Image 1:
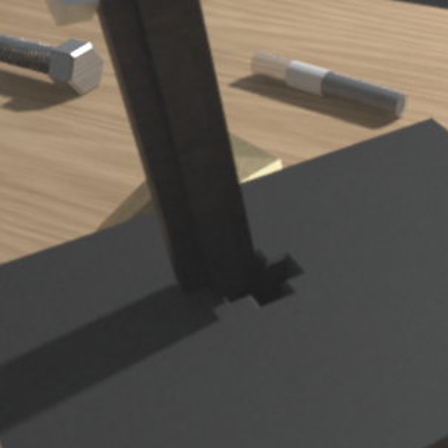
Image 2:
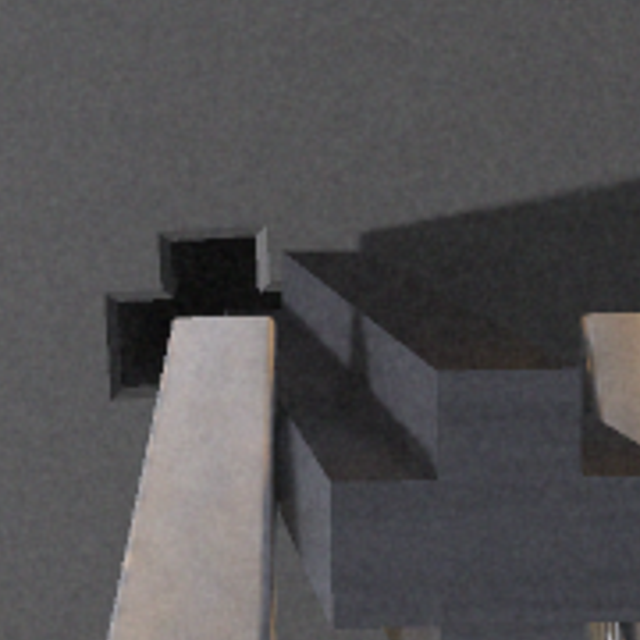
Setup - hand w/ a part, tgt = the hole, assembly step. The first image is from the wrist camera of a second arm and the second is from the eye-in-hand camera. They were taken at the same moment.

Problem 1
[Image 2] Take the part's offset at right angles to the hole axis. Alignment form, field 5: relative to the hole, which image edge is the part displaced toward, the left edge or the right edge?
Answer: Right edge
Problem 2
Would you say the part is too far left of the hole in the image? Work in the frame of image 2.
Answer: No
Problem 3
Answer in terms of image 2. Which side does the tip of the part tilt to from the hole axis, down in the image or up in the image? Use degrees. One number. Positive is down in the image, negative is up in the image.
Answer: 1.2
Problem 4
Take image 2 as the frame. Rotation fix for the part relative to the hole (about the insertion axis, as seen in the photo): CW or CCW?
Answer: CCW
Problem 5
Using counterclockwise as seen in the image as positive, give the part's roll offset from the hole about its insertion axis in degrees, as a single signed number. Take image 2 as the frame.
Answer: -3.1
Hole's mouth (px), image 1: [258, 277]
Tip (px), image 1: [217, 272]
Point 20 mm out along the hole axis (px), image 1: [244, 188]
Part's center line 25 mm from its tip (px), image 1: [188, 159]
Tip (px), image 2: [322, 348]
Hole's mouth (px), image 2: [218, 339]
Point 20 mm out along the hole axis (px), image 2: [215, 374]
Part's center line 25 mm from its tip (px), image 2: [358, 387]
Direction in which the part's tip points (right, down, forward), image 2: [-0.07, 0.04, 1.00]
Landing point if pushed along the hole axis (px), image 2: [321, 342]
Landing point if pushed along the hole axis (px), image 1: [220, 289]
